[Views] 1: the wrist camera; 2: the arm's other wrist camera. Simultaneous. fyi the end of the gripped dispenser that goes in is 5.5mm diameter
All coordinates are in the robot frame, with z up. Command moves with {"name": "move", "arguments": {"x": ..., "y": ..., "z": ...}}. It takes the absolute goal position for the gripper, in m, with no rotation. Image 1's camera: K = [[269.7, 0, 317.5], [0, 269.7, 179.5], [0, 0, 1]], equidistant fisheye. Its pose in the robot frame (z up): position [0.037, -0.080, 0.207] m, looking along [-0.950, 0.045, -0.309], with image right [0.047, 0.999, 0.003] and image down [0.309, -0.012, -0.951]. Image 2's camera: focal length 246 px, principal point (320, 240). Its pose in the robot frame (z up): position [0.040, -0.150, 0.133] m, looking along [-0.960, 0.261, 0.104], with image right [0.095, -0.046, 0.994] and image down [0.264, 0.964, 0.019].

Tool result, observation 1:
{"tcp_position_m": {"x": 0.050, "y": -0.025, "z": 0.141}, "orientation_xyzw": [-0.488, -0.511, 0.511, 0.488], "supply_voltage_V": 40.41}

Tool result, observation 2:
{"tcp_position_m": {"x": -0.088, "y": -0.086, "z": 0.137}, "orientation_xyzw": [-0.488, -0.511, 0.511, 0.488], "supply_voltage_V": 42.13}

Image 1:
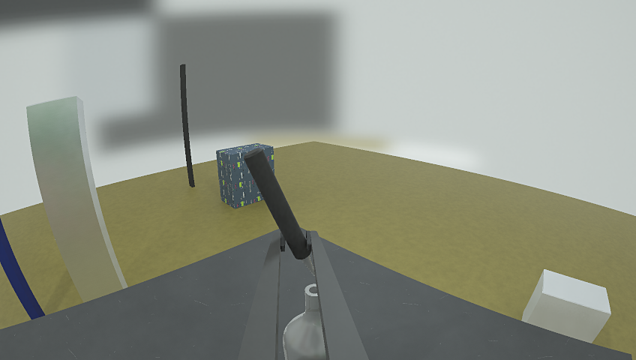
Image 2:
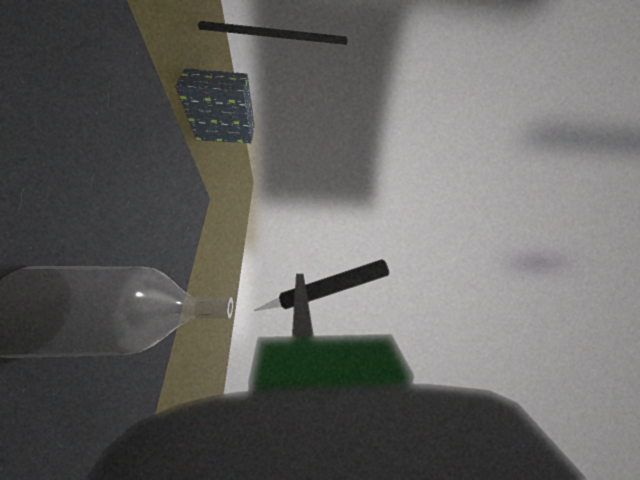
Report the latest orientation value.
[-0.488, -0.511, 0.511, 0.488]
